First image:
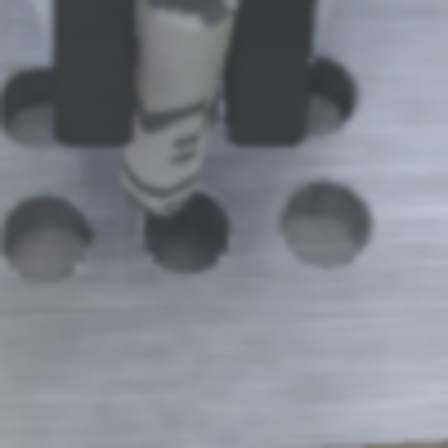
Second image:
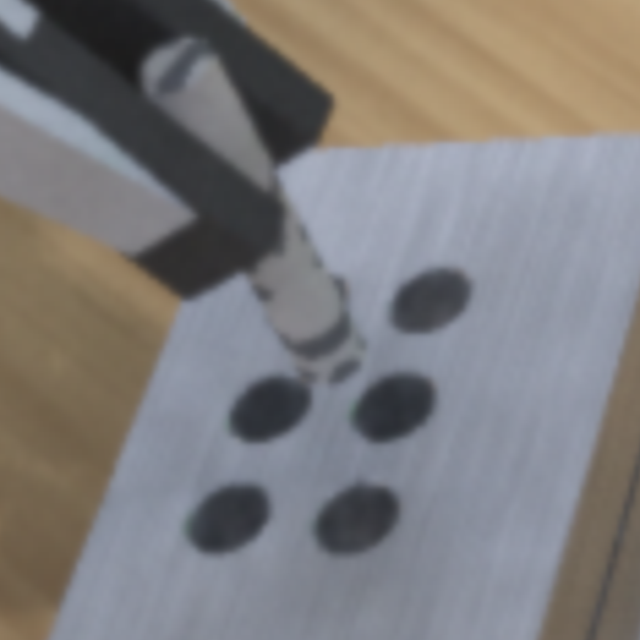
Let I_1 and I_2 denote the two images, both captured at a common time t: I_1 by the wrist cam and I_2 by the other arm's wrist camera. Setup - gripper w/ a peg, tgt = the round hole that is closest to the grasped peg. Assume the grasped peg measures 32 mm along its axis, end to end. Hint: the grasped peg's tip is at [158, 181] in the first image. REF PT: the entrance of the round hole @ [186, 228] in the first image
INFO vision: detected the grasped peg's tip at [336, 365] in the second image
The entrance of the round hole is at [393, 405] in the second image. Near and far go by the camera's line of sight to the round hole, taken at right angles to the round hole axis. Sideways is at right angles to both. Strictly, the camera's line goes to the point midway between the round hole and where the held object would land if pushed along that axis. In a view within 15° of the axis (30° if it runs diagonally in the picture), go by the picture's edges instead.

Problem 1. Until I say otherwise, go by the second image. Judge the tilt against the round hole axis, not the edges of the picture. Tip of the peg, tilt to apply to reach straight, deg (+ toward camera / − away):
-3°

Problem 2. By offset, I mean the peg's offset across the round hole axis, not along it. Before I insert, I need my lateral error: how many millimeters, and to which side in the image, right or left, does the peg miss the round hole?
2 mm, left

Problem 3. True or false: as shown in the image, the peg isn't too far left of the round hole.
False

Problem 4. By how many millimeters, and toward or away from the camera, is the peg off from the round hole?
1 mm toward the camera.

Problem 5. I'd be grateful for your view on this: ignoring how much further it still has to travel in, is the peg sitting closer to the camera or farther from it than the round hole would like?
closer
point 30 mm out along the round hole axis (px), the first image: [204, 78]
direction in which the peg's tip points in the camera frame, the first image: [-0.05, 0.26, 0.96]
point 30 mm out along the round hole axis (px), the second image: [252, 142]
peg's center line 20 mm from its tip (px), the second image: [237, 181]
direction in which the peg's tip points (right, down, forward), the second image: [0.35, 0.64, 0.68]
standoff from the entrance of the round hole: 8 mm
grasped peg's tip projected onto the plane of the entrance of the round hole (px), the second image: [370, 428]
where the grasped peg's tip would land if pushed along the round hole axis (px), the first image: [156, 214]
